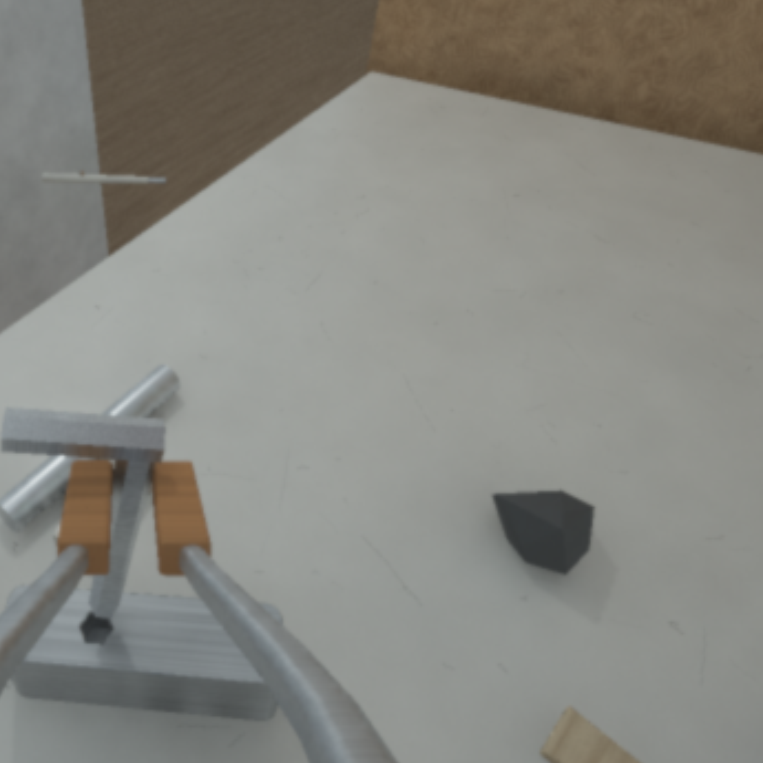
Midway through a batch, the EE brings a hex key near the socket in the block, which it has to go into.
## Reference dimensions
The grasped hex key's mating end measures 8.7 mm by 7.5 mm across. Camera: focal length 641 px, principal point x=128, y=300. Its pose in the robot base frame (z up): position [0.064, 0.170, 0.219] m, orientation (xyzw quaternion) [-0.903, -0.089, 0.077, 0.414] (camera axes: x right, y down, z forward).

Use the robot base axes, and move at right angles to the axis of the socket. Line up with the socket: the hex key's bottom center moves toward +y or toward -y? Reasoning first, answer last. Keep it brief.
Move to the right ≈ -3.4 mm, along [0.89, 0.45, 0.00]
Move away from the viewer ≈ -1.4 mm, along [-0.45, 0.89, 0.00]
y: -3.4 × 0.45 + -1.4 × 0.89 = -2.8 mm
Answer: -y
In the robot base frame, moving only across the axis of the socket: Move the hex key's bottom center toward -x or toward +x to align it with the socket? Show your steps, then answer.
Move to the right ≈ -3.4 mm, along [0.89, 0.45, 0.00]
Move away from the viewer ≈ -1.4 mm, along [-0.45, 0.89, 0.00]
x: -3.4 × 0.89 + -1.4 × -0.45 = -2.4 mm
Answer: -x
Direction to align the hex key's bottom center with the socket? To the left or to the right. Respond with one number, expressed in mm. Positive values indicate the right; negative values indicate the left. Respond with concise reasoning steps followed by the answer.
Bottom at x=103, y=604, socket at x=96, y=626
Gap along the axis ≈ 9.2 mm
Pushed straight in, it lands at x=106, y=619
Its miss has a component of 11.8 px to the right
Scale that way ≈ 3.51 px/mm
Offset = 11.8 / 3.51 = 3.4 mm
Answer: -3.4
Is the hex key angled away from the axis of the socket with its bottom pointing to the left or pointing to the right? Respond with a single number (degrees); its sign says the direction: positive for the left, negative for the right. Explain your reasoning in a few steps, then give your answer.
Bottom at x=103, y=604
50 mm back along its center line: x=124, y=511
If it were straight, that would be at x=84, y=505
The difference has a component of 37.8 px to the right
At about 4.38 px/mm, that's 37.8 / 4.38 = 8.6 mm
Its top leans asin(8.6 / 50) = 10° that way, so its bottom points to the left
Answer: +10
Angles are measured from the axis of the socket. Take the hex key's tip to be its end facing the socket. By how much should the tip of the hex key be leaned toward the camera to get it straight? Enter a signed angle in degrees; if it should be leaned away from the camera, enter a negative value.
4°
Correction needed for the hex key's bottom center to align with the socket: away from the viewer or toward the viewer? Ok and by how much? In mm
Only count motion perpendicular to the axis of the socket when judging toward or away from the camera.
1.4 mm toward
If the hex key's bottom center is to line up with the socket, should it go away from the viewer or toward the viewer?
toward
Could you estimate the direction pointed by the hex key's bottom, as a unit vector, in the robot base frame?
[-0.18, -0.02, -0.98]
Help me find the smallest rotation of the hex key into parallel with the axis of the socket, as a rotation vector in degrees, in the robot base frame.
[1, -11, 0]
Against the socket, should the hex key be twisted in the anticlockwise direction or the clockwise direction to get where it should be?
clockwise
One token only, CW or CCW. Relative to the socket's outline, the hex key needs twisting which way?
CW
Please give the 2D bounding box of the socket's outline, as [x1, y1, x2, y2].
[80, 611, 112, 642]
